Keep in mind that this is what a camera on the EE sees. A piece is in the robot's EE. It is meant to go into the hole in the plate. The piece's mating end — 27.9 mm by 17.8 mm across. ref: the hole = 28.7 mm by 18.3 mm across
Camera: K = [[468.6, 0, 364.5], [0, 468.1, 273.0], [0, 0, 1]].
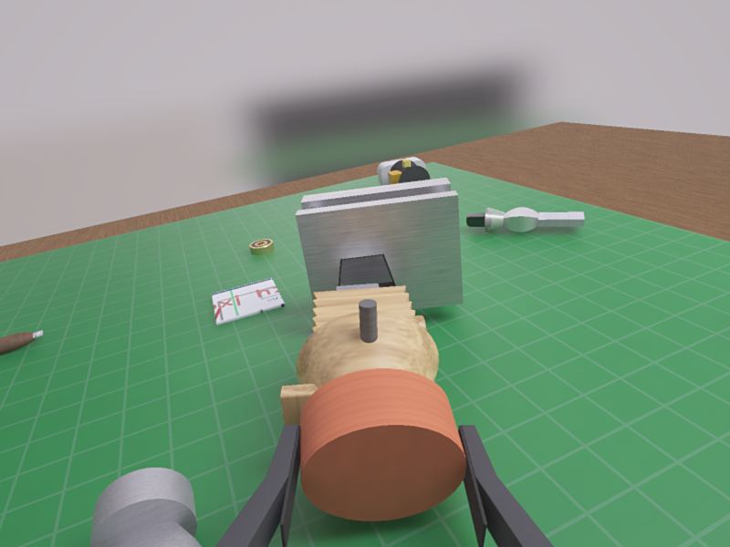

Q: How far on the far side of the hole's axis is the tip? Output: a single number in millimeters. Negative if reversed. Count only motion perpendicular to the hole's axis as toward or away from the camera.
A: +7.4
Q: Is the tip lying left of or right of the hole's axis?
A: Left
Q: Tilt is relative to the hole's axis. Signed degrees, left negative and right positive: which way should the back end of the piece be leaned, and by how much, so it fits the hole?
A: -5°
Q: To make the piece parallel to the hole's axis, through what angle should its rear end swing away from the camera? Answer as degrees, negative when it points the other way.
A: 0
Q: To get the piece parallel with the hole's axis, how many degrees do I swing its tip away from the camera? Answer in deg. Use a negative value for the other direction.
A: 0
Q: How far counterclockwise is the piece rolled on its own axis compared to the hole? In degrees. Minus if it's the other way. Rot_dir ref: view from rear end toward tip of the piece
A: -5
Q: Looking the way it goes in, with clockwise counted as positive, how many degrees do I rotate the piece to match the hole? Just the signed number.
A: -5
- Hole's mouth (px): (364, 274)
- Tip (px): (357, 300)
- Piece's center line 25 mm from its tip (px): (362, 327)
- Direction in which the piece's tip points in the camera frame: [-0.09, -0.42, 0.91]
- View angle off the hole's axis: 25°
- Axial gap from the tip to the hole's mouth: 13.4 mm
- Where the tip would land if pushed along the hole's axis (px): (358, 287)
